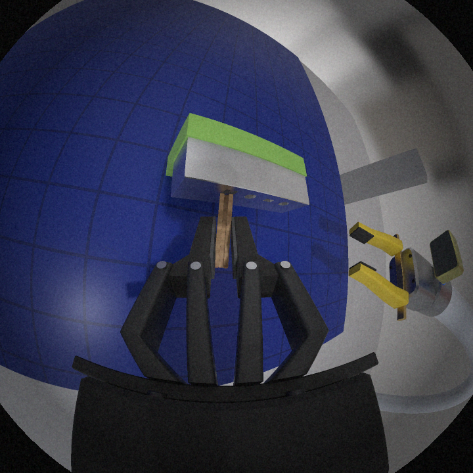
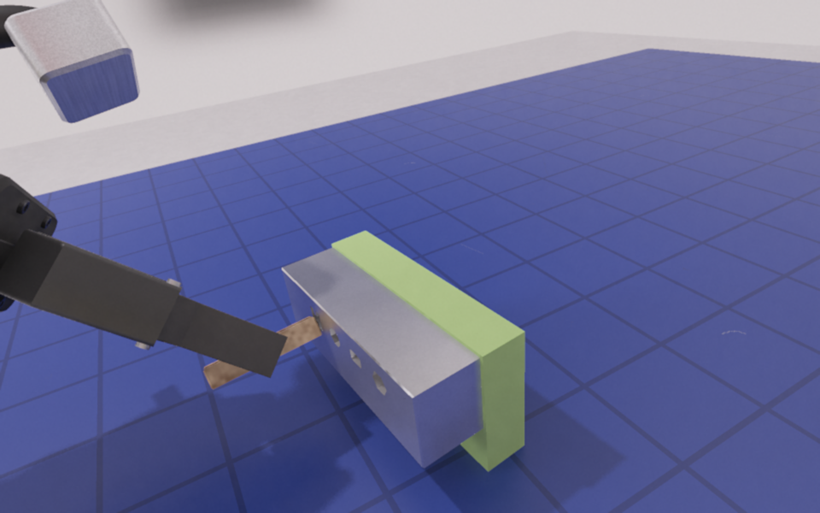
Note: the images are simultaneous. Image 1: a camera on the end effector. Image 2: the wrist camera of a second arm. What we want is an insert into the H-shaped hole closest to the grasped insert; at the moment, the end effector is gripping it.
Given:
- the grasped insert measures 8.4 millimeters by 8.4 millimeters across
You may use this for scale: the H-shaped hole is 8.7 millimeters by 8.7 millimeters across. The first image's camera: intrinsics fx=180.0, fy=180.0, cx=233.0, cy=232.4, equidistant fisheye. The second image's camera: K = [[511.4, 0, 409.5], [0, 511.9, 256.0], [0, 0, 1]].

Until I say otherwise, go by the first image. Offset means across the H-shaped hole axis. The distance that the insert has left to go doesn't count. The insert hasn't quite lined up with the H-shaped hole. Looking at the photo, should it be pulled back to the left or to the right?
It should be pulled back to the right.
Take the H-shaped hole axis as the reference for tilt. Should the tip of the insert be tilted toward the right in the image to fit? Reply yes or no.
no
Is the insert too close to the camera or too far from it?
Too far
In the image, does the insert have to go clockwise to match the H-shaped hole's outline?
Yes.
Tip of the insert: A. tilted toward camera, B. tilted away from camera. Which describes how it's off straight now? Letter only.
A
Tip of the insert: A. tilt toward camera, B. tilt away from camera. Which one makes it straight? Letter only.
B
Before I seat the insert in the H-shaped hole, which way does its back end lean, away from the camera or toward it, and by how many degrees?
Away from the camera, by 2 degrees.
